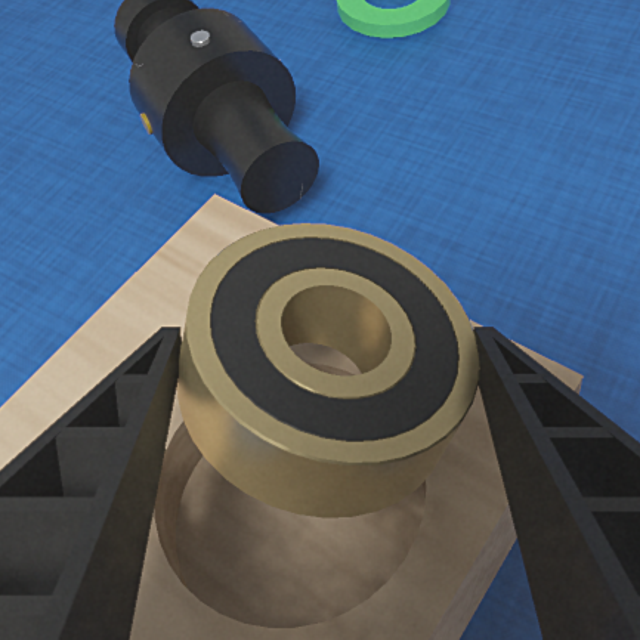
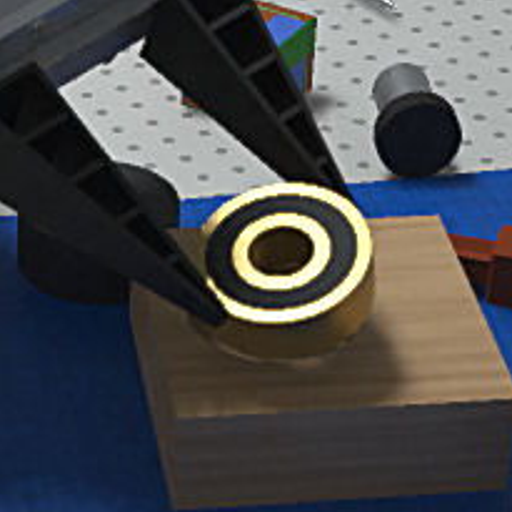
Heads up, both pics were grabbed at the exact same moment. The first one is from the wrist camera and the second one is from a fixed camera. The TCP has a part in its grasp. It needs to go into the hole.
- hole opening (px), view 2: (273, 311)
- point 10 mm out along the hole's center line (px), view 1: (278, 453)
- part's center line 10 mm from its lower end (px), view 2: (282, 262)
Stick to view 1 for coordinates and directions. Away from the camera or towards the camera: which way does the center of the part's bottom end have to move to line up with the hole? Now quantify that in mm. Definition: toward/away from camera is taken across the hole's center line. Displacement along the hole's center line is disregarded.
towards, 7 mm
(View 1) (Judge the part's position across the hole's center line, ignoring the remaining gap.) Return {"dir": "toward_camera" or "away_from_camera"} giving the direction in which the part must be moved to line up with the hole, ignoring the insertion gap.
{"dir": "toward_camera"}
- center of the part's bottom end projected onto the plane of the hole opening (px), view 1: (325, 426)
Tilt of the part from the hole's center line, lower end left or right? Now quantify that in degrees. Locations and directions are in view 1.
left, 20°
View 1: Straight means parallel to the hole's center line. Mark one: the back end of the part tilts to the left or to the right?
right
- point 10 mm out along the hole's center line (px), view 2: (276, 277)
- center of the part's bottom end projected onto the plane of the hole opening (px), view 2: (283, 336)
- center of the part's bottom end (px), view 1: (315, 385)
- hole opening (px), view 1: (288, 481)
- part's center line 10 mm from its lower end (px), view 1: (330, 346)
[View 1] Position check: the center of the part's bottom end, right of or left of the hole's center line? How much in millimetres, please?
right, 8 mm
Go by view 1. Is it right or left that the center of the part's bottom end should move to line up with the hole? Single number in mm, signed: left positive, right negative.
8
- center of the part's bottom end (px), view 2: (287, 290)
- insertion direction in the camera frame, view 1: [0.13, 0.66, 0.74]
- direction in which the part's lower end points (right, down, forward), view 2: [0.17, 0.56, 0.81]
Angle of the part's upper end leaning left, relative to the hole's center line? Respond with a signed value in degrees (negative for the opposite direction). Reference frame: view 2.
8
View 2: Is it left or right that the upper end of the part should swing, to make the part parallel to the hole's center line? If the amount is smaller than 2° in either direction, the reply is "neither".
right
